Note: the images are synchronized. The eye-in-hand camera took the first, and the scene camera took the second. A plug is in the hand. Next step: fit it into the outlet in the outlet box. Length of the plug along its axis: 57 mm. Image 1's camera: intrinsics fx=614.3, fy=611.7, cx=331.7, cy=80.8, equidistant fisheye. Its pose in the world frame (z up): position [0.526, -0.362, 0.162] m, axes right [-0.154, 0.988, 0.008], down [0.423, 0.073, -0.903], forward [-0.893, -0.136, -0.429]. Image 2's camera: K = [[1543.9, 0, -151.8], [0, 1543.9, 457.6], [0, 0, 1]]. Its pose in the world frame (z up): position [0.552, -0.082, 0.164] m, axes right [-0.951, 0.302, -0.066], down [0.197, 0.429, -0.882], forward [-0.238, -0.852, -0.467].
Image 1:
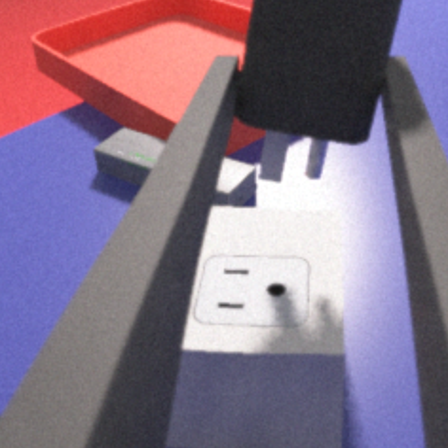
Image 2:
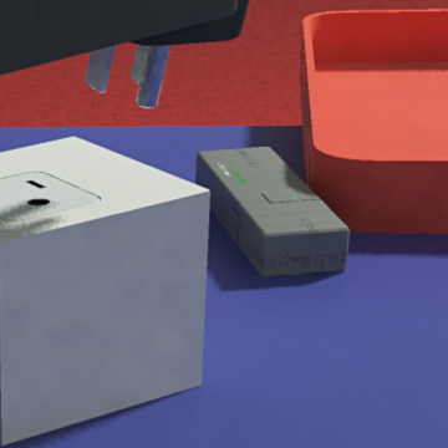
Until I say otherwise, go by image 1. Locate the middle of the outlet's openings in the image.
[253, 289]
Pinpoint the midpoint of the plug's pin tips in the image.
[290, 173]
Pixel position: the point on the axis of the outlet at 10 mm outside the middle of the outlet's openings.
[250, 260]
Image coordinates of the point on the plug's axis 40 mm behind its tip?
[319, 30]
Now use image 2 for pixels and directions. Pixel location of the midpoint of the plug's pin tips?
[130, 94]
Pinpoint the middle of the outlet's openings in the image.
[24, 195]
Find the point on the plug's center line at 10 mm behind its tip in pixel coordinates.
[140, 51]
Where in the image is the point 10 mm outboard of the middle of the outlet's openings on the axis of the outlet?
[24, 153]
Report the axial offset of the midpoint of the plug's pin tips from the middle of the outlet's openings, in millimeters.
21.2 mm
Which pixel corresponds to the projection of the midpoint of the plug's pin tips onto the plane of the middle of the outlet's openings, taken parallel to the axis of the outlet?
[128, 185]
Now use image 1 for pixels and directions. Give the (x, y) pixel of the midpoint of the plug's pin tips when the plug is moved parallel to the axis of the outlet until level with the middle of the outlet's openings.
[292, 234]
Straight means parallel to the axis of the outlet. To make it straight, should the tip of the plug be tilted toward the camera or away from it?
The tip should be tilted 5° away from the camera.
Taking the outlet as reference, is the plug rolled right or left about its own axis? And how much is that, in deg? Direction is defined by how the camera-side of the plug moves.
0°
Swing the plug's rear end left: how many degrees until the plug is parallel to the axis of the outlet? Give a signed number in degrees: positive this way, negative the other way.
12
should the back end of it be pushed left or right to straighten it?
left
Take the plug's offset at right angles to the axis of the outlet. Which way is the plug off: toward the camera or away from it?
Away from the camera, 21.4 mm.
